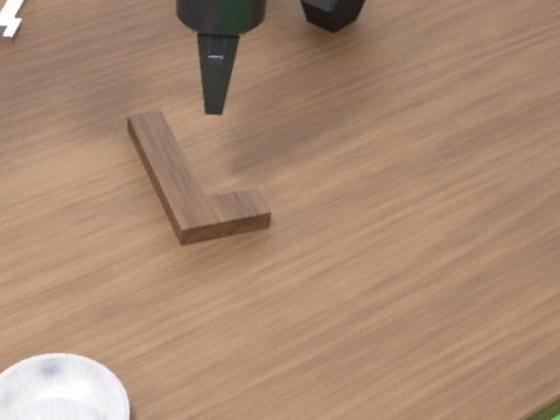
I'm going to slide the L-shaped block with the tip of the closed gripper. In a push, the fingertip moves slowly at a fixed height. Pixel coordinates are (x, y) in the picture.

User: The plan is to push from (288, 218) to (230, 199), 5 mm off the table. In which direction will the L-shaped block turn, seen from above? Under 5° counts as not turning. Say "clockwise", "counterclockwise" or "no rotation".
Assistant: clockwise
